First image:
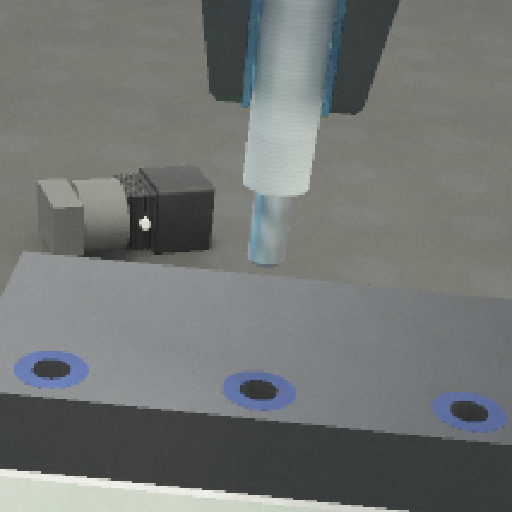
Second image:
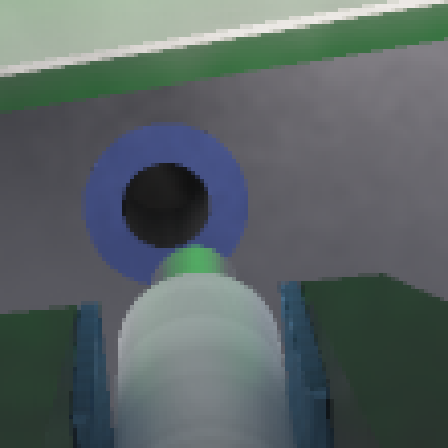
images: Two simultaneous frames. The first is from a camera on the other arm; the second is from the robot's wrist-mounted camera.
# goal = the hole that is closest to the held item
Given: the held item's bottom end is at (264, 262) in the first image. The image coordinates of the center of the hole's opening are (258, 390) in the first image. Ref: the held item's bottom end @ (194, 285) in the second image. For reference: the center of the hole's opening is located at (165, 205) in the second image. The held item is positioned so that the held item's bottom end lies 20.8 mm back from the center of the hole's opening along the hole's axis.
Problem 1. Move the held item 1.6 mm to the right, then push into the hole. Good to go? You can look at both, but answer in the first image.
No. Swing the held item's back end 2° nearer to the camera, pivoting on its tip. Then make that move, and slide it straight in.
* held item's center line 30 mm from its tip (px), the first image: (296, 29)
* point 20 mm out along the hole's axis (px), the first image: (275, 269)
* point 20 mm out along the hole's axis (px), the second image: (169, 285)
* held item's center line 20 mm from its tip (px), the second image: (202, 409)
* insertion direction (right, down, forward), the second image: [0.04, -0.39, 0.92]
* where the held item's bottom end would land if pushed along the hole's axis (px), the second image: (187, 202)
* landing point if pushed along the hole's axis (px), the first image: (249, 389)
